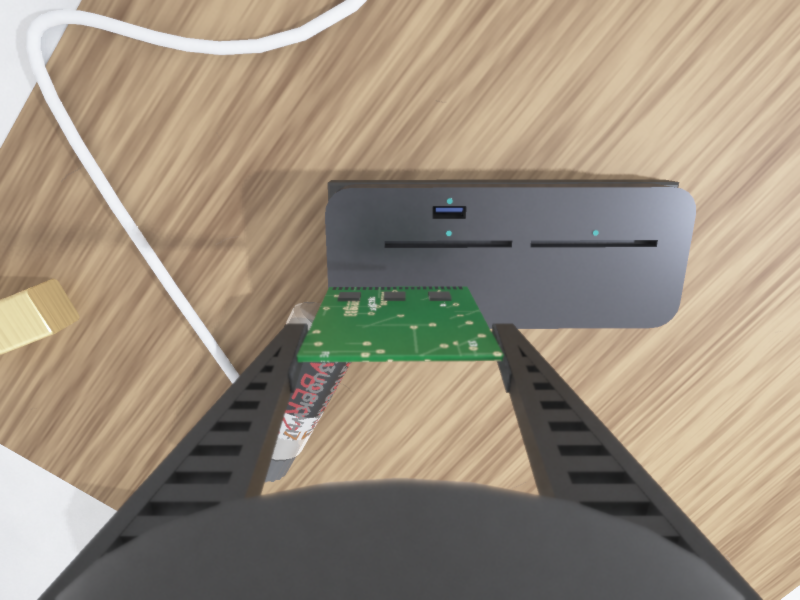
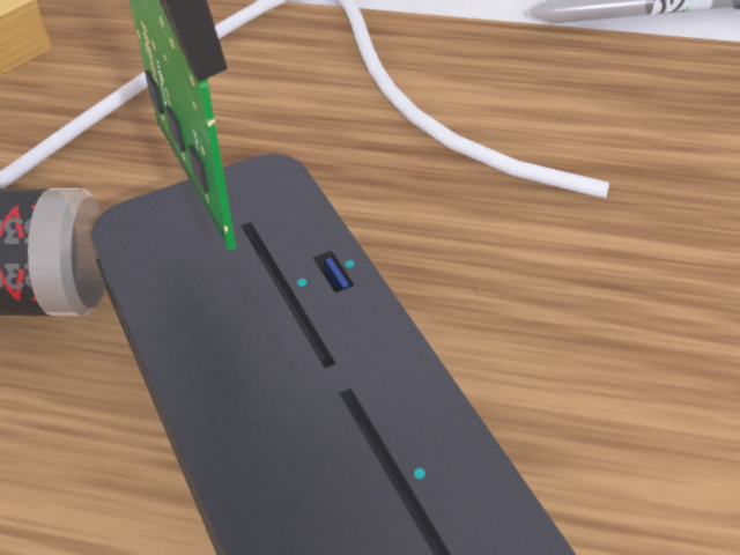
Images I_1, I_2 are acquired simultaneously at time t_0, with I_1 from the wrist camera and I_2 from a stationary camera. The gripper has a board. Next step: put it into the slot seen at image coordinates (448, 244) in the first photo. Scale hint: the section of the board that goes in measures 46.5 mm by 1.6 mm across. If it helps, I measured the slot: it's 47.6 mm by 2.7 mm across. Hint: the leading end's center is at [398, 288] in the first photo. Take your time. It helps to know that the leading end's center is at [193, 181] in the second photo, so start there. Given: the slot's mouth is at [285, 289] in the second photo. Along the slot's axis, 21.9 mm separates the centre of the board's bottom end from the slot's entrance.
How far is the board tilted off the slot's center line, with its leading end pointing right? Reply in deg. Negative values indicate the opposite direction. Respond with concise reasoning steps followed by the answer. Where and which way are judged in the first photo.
Leading end at [398, 288]
50 mm back along its center line: [399, 342]
If it were straight, that would be at [400, 347]
The difference has a component of 0.3 px left
At about 4.1 px/mm, that's 0.3 / 4.1 = 0.1 mm
Its back end leans asin(0.1 / 50) = 0° that way
Final answer: 0
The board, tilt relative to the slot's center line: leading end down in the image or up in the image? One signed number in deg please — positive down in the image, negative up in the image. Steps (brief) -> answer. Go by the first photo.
Leading end at [398, 288]
50 mm back along its center line: [399, 342]
If it were straight, that would be at [400, 347]
The difference has a component of 4.6 px up in the image
At about 3.79 px/mm, that's 4.6 / 3.79 = 1.2 mm
Its back end leans asin(1.2 / 50) = 1° that way, so its leading end points down in the image
Final answer: 1
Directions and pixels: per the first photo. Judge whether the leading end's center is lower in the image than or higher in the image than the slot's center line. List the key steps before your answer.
Leading end at [398, 288], slot at [448, 244]
Gap along the axis ≈ 21.9 mm
Pushed straight in, it lands at [397, 272]
Its miss has a component of 27.9 px down in the image
Scale that way ≈ 2.6 px/mm
Offset = 27.9 / 2.6 = 10.7 mm
Final answer: Lower
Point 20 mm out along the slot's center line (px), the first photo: [454, 256]
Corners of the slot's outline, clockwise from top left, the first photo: [384, 240], [512, 240], [511, 247], [384, 248]
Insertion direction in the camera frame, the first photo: [-0.01, -0.31, 0.95]
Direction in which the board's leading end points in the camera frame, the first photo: [-0.01, -0.28, 0.96]
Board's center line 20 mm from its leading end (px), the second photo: [178, 104]
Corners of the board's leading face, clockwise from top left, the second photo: [157, 123], [163, 121], [235, 247], [228, 249]
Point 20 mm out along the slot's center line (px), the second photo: [275, 225]
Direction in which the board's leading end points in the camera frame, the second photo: [0.01, 0.68, 0.73]
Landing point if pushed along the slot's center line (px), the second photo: [210, 252]
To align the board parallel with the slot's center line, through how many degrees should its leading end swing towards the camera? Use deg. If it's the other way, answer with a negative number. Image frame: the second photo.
0
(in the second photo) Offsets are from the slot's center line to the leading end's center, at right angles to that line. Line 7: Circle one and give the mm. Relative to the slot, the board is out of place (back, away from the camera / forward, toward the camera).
Back, away from the camera, 15.9 mm
